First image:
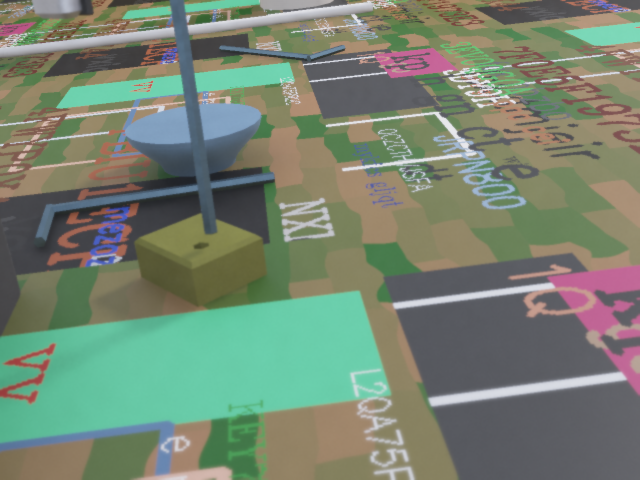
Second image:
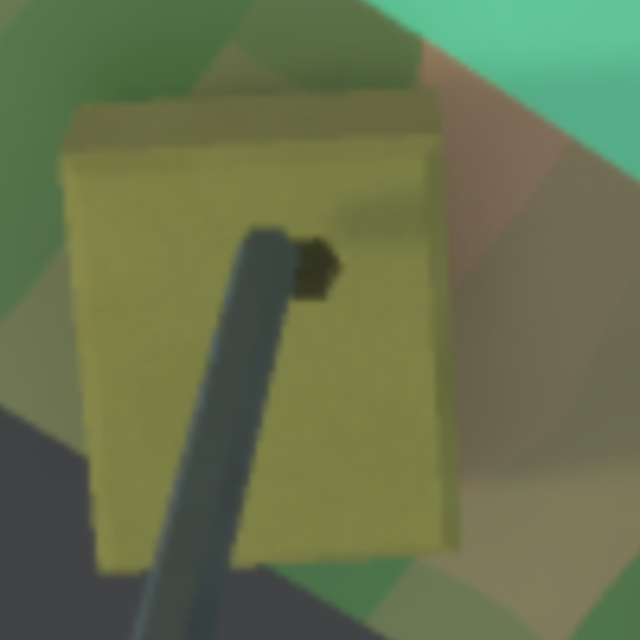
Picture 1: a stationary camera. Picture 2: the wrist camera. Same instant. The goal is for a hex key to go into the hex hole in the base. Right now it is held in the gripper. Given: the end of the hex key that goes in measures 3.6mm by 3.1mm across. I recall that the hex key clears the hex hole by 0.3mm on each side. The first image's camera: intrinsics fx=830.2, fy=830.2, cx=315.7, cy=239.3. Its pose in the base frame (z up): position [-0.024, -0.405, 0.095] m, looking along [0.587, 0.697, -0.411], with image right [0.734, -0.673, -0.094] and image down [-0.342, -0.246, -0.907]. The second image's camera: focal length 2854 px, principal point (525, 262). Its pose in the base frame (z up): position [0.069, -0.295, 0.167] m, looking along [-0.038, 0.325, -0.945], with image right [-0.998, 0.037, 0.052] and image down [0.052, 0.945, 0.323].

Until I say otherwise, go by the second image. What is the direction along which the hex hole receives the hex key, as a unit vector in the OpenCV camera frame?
[-0.05, -0.32, 0.94]

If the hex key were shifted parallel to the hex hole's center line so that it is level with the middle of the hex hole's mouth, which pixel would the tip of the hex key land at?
(270, 231)

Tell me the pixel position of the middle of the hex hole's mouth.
(307, 269)

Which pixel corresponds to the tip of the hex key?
(268, 250)

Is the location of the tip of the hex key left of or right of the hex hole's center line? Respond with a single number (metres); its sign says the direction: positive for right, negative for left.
-0.0023

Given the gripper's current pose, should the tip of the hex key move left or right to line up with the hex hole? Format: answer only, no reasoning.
Right

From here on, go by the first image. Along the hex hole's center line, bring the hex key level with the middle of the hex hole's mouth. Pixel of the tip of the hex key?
(213, 245)

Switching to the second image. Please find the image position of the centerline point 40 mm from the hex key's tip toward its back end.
(175, 629)

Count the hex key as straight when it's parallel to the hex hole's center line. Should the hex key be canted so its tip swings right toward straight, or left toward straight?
Left

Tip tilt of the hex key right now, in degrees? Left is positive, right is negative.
-3°

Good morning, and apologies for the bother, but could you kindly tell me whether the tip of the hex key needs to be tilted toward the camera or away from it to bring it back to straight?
Away

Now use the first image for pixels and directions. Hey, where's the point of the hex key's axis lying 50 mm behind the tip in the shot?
(180, 24)

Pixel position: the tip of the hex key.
(211, 232)

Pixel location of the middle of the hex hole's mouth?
(200, 245)

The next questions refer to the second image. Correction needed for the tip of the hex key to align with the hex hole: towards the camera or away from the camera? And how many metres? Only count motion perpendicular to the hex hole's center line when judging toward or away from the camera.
Away, 0.0021 m

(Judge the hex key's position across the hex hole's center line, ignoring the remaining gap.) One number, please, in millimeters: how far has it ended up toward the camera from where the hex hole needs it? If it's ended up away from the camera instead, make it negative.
+2.1 mm

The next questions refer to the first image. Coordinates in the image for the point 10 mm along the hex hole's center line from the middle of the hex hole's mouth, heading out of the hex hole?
(194, 208)

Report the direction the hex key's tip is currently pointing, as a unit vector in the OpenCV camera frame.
[0.10, 0.95, 0.30]
